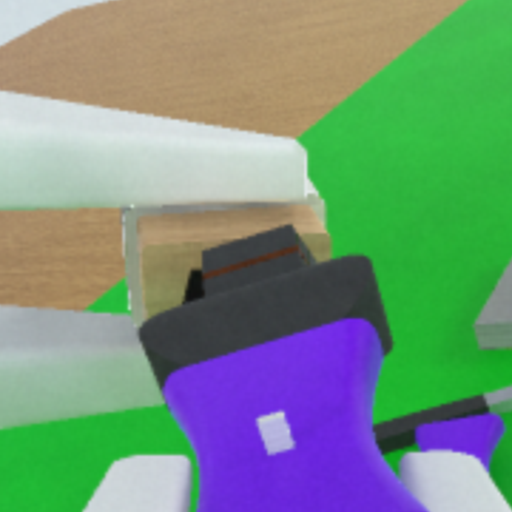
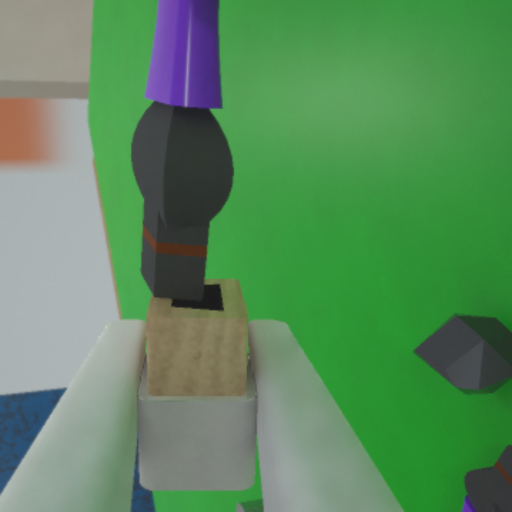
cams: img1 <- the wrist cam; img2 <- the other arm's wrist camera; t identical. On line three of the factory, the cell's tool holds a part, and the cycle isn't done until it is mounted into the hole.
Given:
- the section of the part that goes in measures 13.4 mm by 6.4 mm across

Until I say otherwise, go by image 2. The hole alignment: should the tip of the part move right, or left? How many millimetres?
Right, 4.0 mm
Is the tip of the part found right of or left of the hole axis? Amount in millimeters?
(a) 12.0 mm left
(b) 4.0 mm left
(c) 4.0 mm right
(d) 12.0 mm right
b
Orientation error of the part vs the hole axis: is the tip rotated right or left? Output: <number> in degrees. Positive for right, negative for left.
-4
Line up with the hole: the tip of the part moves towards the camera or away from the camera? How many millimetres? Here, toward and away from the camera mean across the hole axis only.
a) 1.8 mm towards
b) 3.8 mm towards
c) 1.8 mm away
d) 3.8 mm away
a
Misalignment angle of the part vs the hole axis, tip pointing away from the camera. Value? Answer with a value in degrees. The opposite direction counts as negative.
4
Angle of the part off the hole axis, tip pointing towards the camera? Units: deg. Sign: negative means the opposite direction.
-4
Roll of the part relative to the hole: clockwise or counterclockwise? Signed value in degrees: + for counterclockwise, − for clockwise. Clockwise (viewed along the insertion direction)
16
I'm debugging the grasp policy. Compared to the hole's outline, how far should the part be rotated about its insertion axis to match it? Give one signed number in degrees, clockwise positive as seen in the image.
16°
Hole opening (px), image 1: (239, 296)
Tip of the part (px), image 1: (255, 262)
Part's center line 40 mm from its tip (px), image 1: (289, 471)
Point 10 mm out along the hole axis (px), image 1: (251, 331)
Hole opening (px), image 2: (197, 296)
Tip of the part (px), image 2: (168, 285)
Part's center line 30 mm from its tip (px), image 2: (183, 56)
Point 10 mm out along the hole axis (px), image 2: (197, 225)
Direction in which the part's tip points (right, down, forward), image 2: [-0.08, 0.92, 0.38]
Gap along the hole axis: 1.1 mm
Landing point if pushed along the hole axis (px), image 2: (168, 293)
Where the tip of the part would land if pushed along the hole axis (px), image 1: (253, 259)
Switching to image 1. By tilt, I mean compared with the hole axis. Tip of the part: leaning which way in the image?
Right
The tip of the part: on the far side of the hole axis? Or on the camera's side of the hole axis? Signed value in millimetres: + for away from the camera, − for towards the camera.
-3.4
